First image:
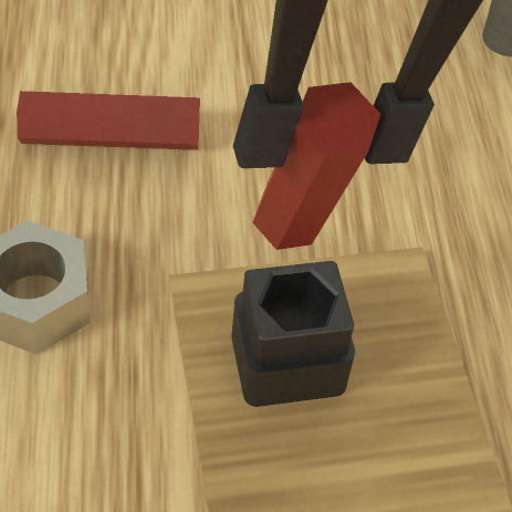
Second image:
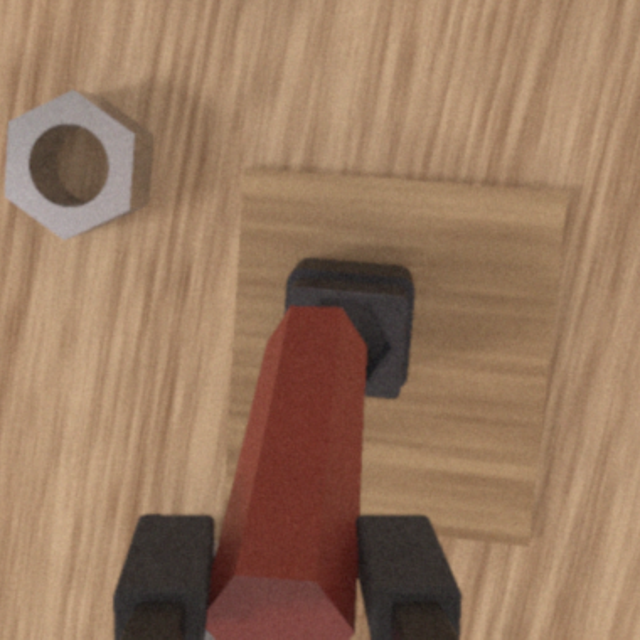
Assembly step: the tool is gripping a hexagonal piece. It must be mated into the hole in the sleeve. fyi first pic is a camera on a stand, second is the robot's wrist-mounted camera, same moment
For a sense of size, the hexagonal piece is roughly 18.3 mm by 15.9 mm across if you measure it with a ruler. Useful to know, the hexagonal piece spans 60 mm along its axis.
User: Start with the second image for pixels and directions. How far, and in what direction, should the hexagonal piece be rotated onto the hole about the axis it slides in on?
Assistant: 3 degrees clockwise

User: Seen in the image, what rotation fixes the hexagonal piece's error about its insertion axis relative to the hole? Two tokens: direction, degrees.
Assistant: clockwise 3

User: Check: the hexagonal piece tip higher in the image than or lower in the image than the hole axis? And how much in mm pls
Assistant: 6.7 mm higher

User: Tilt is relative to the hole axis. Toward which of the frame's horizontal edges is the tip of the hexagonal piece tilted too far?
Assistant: Toward the top edge

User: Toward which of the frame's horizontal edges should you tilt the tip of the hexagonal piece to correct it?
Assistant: Toward the bottom edge

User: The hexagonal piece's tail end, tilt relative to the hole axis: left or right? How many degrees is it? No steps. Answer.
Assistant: 0 degrees

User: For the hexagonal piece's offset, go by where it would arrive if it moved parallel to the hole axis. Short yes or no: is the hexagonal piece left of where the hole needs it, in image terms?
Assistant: Yes

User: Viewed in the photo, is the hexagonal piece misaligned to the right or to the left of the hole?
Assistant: Left
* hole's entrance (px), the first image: x=298, y=298
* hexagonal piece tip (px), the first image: x=287, y=217
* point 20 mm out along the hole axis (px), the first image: x=306, y=254
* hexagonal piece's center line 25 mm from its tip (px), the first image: x=306, y=181
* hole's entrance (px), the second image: x=344, y=343
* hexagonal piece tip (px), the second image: x=316, y=344
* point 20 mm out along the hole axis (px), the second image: x=338, y=369
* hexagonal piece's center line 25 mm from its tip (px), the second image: x=303, y=433
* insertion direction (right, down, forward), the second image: [0.12, -0.12, 0.99]
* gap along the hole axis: 27.5 mm
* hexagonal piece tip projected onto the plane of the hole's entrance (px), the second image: x=327, y=312
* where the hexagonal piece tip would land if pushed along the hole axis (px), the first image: x=278, y=280
